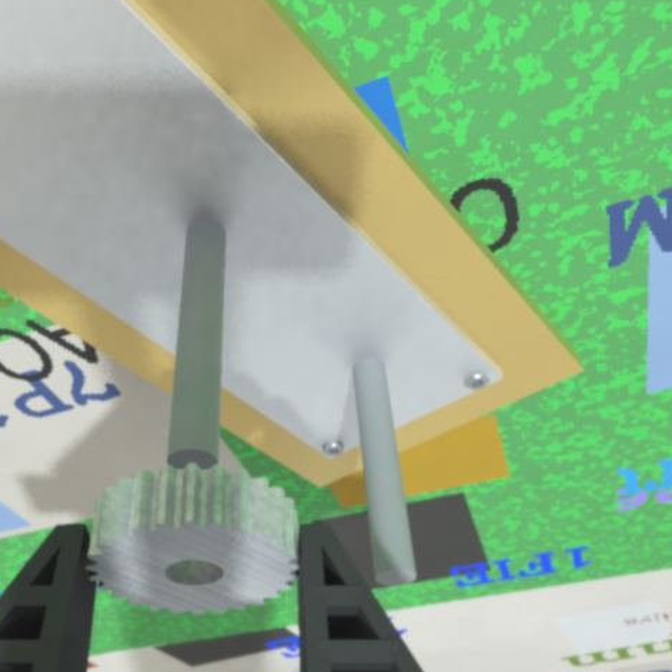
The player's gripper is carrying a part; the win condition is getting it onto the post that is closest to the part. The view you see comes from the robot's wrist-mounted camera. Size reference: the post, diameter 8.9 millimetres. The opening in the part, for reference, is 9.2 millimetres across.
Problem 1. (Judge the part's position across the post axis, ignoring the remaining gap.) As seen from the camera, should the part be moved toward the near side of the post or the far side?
near

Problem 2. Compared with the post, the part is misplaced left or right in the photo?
Right
